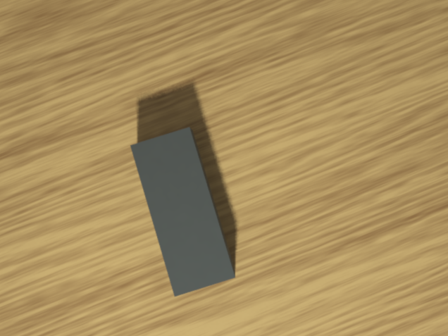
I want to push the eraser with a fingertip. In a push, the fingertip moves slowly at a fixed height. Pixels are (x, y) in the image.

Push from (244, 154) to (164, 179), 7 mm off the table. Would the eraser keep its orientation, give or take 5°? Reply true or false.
false
